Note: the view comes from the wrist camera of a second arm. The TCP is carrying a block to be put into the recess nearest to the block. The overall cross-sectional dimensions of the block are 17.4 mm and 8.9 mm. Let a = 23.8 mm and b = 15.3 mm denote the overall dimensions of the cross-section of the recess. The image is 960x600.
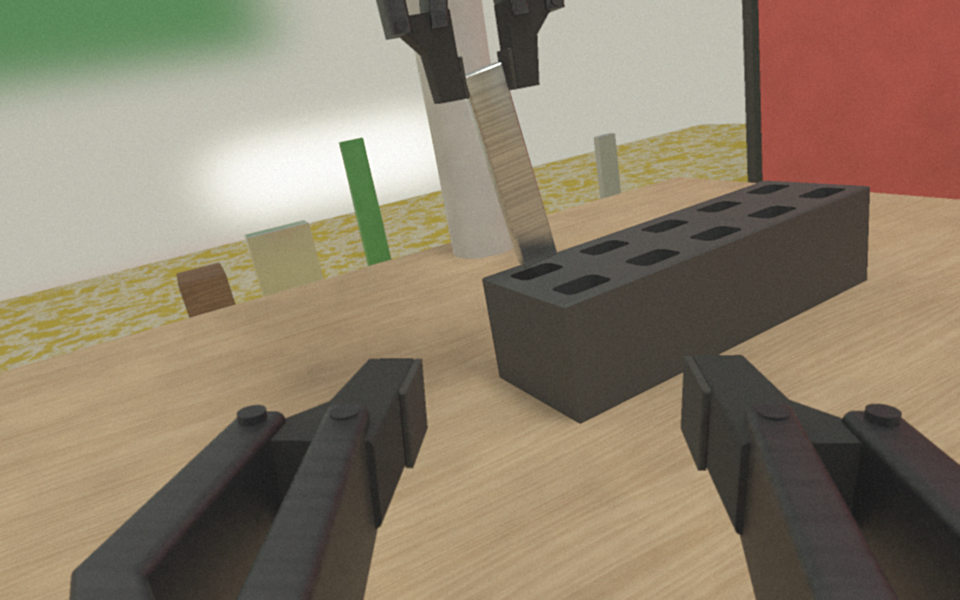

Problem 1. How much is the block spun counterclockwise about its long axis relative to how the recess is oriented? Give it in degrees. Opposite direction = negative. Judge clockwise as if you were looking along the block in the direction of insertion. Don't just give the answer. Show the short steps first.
Across its tip, its midline runs from (521, 265) to (554, 250)
Matched to the recess, that would run from (523, 266) to (552, 249)
So it's rolled about 14° clockwise
So: -14
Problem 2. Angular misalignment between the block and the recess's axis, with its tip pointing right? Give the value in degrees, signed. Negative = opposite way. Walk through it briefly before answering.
Tip at (537, 258)
50 mm back along its center line: (506, 156)
If it were straight, that would be at (521, 149)
The difference has a component of 16.1 px left
At about 2.32 px/mm, that's 16.1 / 2.32 = 6.9 mm
Its upper end leans asin(6.9 / 50) = 8° that way, so its tip points right
So: 8
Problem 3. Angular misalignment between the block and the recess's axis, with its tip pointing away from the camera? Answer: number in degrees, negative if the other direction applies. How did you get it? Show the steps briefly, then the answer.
If it were straight, the block would be seen about 74° from end-on
It's seen about 66° from end-on
Its upper end leans 74 - 66 = 8° closer to the camera, so its tip points farther from the camera
So: 8
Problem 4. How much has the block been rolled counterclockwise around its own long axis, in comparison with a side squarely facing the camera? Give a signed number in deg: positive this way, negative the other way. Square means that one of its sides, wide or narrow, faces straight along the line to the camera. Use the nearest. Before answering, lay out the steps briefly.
Across its tip, its midline runs from (521, 265) to (554, 250)
Square to the camera, that would run from (520, 263) to (555, 252)
So it's rolled about 16° counterclockwise
So: 16
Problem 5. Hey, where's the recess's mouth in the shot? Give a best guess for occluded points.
(536, 271)
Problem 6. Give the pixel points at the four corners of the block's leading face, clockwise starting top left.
(517, 262), (550, 248), (558, 253), (524, 268)
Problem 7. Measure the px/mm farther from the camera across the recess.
0.6
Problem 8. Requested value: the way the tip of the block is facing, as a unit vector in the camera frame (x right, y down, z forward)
[0.31, 0.84, 0.45]
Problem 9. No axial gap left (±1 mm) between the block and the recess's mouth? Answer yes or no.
No
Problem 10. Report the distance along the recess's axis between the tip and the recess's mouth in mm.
6.6 mm
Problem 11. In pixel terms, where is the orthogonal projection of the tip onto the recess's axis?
(534, 258)
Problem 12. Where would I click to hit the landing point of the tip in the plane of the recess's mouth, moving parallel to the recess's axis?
(539, 271)
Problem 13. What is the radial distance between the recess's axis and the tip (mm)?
1.8 mm
